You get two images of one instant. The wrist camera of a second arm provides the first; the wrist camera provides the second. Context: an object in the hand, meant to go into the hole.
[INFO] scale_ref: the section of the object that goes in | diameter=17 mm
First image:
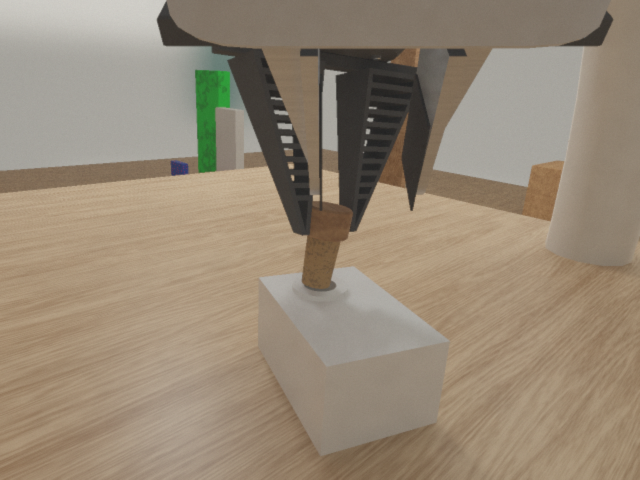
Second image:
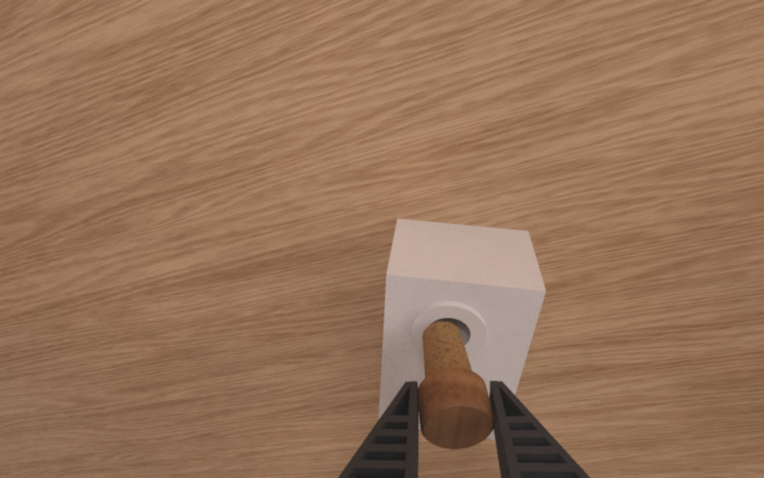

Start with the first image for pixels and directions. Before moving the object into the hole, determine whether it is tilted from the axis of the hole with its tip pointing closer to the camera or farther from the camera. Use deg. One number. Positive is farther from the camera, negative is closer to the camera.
-4
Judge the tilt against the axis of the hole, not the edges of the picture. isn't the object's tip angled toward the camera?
yes
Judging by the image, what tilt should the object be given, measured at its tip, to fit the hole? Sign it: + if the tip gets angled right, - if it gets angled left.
7°
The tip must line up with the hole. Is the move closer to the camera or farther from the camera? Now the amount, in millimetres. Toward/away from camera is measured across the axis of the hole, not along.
1.1 mm farther
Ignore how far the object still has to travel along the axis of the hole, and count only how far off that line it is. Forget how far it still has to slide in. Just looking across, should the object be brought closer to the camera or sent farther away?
farther away
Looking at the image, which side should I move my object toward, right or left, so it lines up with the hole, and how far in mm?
Right, 2.5 mm
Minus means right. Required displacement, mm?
-2.5 mm
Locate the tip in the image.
(315, 283)
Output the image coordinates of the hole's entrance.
(320, 284)
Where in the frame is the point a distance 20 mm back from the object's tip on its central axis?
(322, 246)
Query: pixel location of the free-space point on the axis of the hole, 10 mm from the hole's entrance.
(321, 266)
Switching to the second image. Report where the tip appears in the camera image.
(441, 335)
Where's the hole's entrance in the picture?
(448, 334)
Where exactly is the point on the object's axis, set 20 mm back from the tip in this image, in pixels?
(448, 375)
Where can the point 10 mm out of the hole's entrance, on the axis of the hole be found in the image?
(448, 353)
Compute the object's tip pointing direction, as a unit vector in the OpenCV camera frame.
[-0.01, -0.53, 0.85]
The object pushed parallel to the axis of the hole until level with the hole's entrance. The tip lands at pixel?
(441, 333)
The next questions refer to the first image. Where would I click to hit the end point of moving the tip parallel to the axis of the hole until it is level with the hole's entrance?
(315, 285)
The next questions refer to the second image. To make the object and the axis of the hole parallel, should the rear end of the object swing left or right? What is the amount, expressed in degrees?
8 degrees left
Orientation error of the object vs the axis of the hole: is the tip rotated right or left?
left
